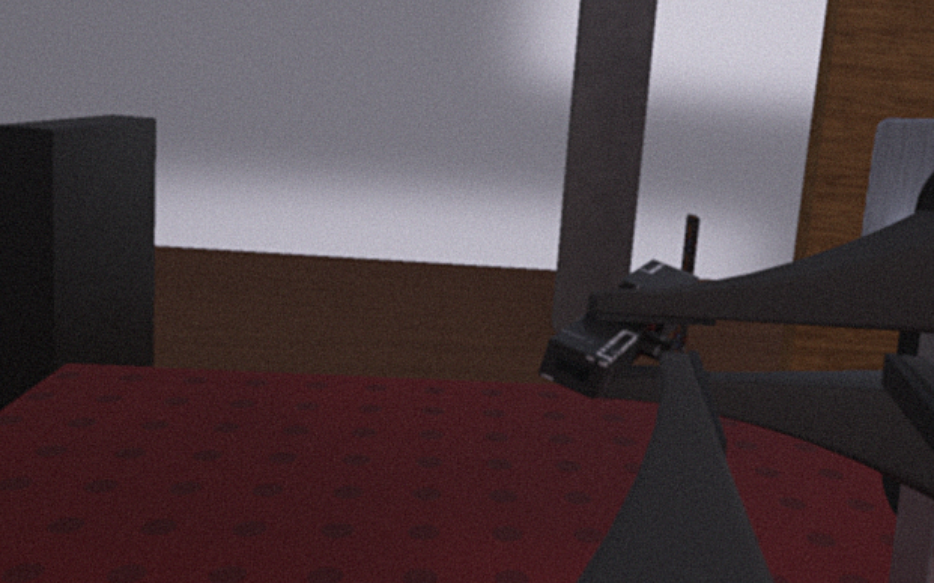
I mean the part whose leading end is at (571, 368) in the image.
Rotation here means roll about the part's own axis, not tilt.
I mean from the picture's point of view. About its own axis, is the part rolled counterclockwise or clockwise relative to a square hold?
clockwise
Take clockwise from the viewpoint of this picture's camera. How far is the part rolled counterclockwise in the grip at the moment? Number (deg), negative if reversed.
-14
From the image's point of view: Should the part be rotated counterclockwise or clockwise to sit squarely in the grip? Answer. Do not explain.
counterclockwise
